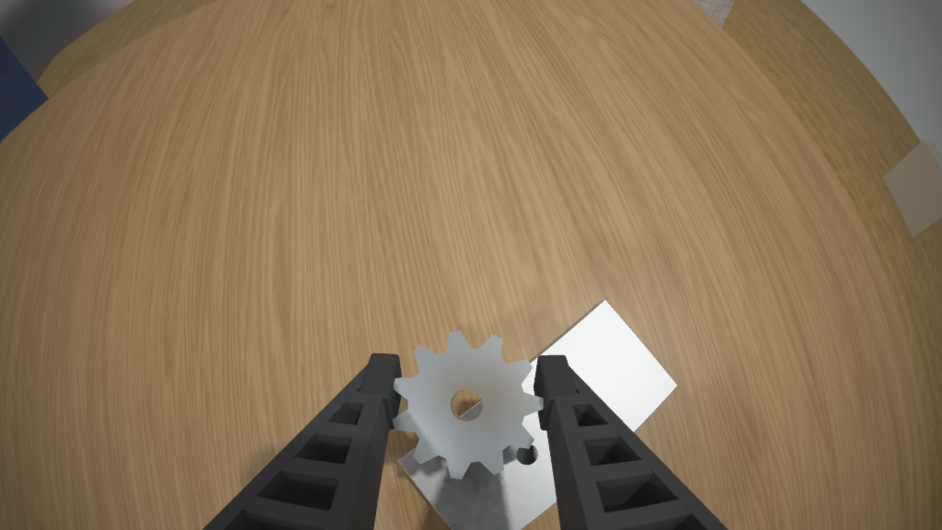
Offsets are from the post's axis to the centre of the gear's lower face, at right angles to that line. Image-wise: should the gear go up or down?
Down
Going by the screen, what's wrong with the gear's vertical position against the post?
It's high
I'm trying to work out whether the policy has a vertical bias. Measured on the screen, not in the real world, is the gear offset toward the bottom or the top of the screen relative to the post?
Top
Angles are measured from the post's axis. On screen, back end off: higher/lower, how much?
Lower, 5.4°
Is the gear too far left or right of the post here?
left
